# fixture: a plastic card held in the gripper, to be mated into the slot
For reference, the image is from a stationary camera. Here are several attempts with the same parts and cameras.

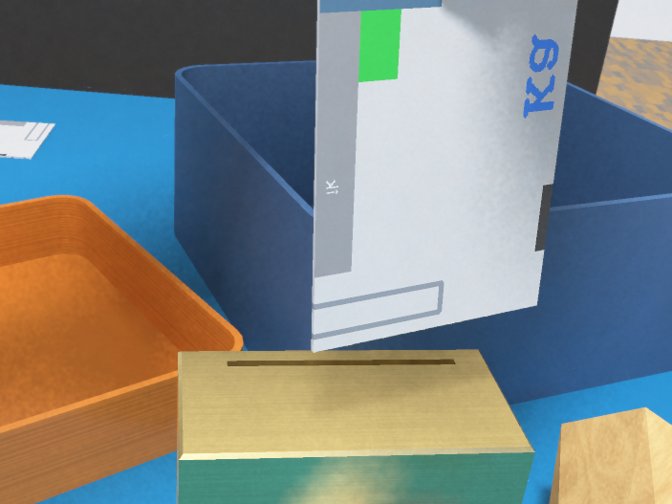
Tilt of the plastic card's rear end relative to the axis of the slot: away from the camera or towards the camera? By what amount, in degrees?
away, 4°

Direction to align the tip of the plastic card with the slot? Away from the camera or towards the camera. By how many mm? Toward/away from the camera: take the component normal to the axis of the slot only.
away, 17.4 mm

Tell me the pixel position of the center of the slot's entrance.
[342, 362]

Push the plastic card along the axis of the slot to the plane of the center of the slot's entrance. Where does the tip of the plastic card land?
[414, 417]

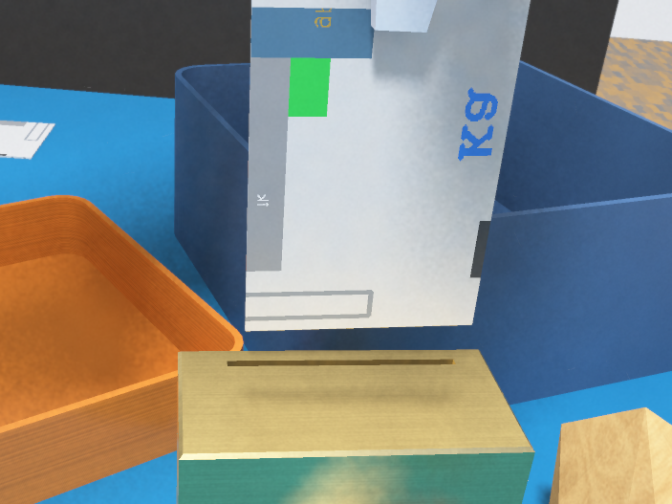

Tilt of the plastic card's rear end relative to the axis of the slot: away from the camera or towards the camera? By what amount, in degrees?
towards, 2°

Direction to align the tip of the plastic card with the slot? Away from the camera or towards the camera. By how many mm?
towards, 0.9 mm

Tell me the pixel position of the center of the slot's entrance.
[342, 362]

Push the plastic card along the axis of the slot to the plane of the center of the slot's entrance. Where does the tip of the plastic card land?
[355, 362]
